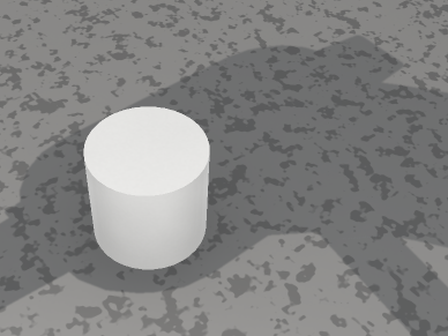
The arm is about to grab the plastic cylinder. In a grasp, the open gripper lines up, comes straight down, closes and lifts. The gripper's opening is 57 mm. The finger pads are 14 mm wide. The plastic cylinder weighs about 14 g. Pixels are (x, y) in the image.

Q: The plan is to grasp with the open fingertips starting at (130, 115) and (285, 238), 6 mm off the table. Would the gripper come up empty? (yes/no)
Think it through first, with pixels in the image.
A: Way in: clear.
The fingers overlap it by 21 mm from their tips.
They meet a corner or a slope.
That's too steep for friction to hold.
Answer: yes
